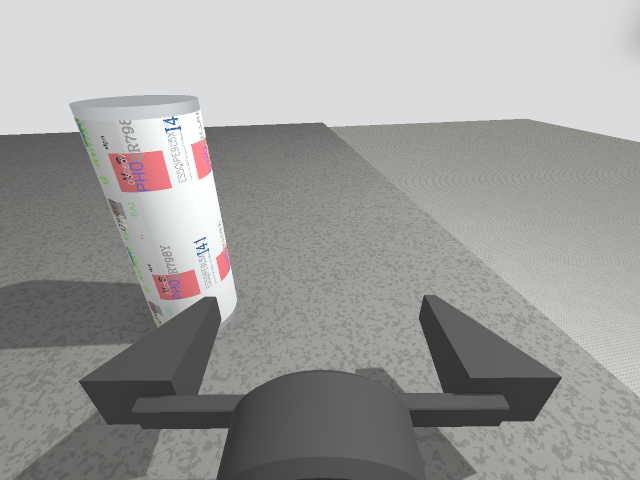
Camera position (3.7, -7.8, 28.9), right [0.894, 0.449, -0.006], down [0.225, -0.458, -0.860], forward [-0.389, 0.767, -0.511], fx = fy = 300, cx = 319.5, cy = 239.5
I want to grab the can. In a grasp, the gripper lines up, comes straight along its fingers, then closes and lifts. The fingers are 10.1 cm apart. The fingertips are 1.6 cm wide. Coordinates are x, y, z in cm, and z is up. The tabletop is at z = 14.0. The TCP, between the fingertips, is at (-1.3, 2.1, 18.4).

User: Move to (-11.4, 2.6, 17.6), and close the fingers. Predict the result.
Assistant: It's held firmly, and lifts cleanly.

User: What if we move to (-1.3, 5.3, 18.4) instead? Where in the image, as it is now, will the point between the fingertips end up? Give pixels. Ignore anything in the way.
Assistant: (344, 272)

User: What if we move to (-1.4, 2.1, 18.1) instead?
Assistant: (318, 309)
